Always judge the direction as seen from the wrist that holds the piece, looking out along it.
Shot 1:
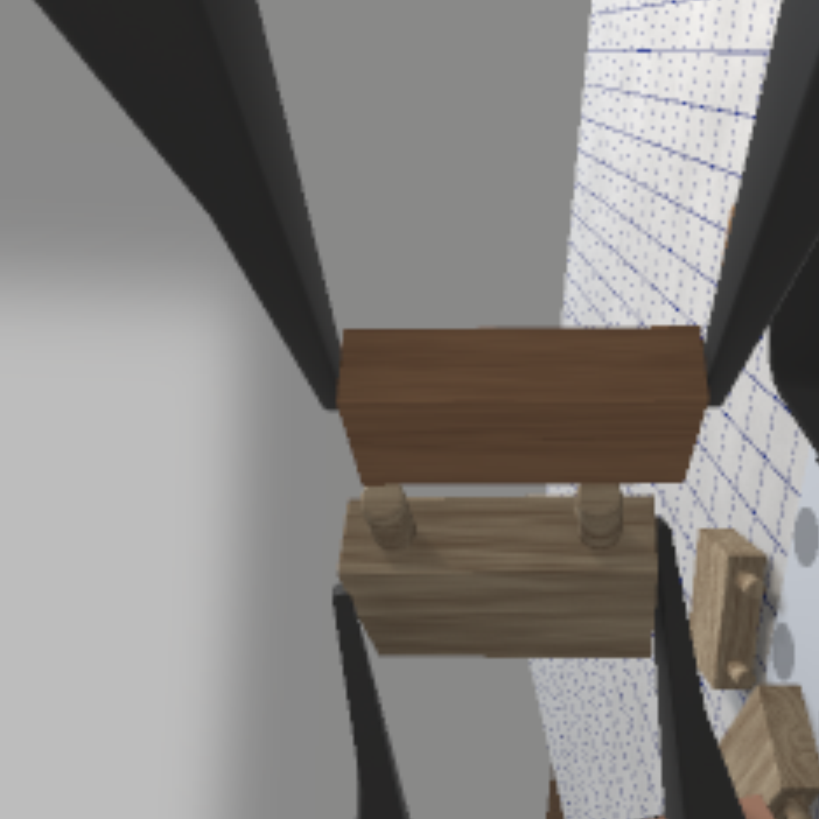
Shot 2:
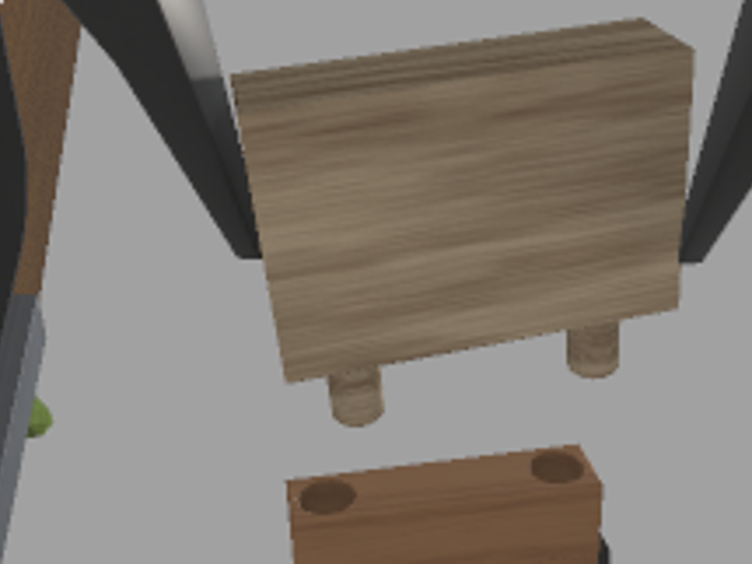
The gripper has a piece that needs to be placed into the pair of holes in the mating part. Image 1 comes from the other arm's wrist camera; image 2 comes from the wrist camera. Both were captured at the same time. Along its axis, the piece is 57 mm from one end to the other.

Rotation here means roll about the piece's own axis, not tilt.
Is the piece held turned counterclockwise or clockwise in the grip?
counterclockwise
